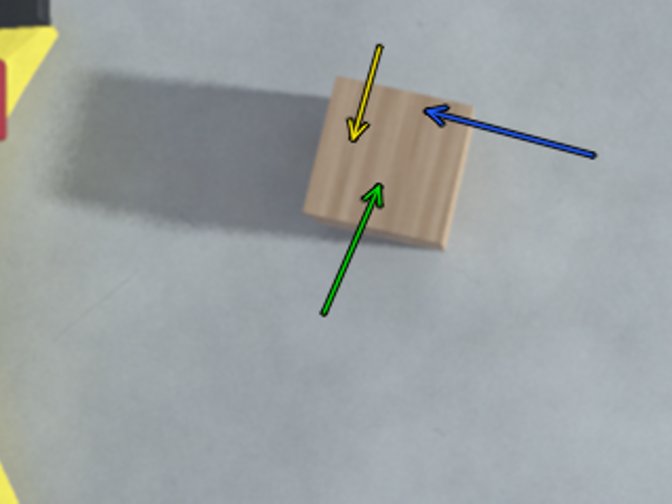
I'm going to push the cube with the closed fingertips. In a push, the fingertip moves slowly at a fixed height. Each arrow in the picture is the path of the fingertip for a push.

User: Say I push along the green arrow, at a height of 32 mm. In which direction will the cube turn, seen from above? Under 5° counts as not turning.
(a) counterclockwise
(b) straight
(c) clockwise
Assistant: b
